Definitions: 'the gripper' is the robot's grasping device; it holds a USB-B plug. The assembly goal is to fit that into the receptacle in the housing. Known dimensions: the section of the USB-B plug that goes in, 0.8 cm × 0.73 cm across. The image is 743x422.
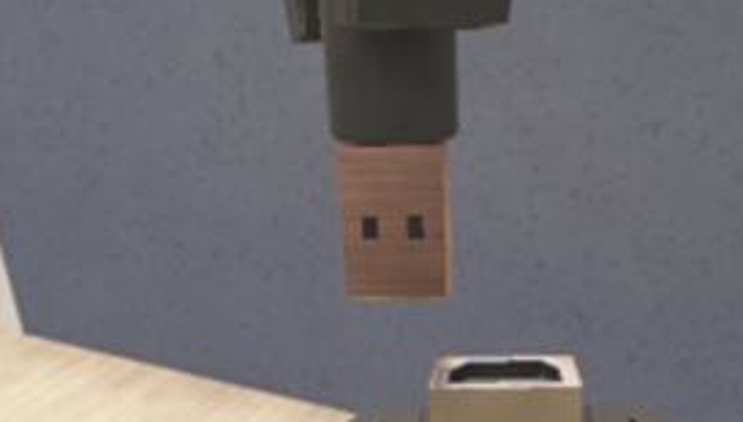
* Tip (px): (402, 288)
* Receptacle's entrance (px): (504, 371)
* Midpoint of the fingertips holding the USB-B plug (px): (387, 34)
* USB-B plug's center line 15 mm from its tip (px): (392, 97)
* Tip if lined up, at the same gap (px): (503, 298)
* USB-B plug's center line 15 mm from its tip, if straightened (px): (393, 97)
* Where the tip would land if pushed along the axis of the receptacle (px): (406, 357)
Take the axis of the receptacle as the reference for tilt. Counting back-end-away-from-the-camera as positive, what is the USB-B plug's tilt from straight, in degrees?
-6 degrees
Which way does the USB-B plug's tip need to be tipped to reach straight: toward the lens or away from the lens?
Toward the lens, by 6°.
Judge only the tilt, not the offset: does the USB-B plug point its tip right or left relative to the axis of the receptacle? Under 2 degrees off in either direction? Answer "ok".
ok
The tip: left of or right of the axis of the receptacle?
Left
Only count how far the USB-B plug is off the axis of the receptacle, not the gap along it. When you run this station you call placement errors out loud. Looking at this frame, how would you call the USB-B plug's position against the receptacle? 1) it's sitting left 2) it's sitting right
1
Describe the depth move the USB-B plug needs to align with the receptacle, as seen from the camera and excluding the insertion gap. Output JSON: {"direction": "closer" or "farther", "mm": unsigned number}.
{"direction": "closer", "mm": 6.5}
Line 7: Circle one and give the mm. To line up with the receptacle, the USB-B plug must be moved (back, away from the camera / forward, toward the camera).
Forward, toward the camera, 6.5 mm
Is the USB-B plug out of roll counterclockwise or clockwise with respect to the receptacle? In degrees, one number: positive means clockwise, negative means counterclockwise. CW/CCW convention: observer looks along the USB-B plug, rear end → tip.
3
